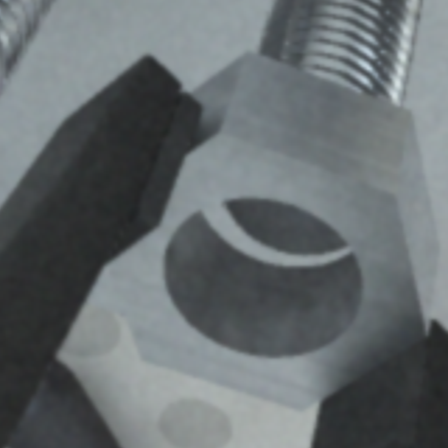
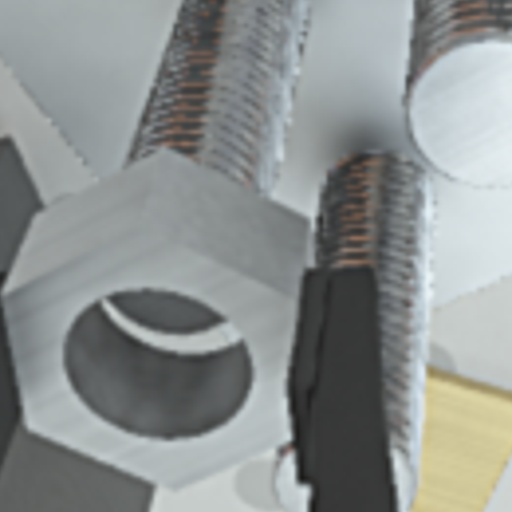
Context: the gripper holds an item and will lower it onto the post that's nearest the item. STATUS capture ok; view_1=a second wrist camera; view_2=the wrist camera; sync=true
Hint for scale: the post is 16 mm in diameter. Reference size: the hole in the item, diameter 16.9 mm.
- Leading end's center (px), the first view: (288, 191)
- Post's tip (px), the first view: (299, 191)
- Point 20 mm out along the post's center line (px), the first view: (264, 325)
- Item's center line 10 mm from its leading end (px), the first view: (270, 255)
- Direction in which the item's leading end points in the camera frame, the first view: [0.02, -0.61, 0.79]
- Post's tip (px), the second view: (171, 274)
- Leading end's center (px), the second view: (182, 281)
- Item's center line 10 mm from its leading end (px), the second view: (164, 343)
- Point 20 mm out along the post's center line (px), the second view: (134, 402)
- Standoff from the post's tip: 1.4 mm
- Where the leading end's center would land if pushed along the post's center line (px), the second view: (184, 273)
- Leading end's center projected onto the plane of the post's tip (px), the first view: (290, 183)
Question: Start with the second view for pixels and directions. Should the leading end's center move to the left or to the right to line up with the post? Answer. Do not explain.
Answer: Left
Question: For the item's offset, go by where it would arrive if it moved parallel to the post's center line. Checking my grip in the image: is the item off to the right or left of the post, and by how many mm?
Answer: Right, 1.1 mm
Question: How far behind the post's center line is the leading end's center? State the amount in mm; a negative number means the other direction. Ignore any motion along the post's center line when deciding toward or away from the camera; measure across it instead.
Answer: -0.5
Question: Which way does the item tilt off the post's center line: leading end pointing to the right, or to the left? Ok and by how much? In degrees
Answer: 0°
